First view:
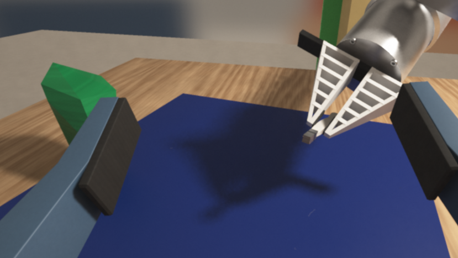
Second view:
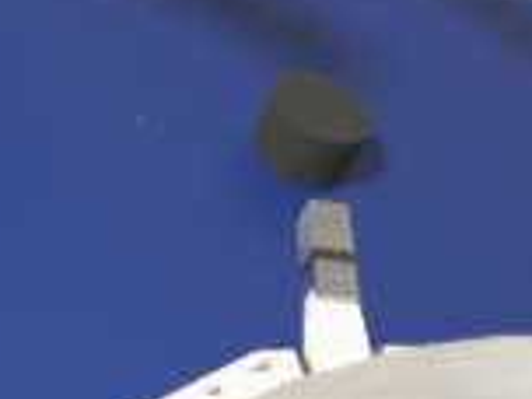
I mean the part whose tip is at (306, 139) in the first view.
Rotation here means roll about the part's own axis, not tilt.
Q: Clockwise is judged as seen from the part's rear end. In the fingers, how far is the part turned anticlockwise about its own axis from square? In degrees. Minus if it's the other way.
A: -15

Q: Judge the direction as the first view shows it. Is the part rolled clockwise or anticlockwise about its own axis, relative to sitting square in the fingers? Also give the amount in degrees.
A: 15 deg anticlockwise
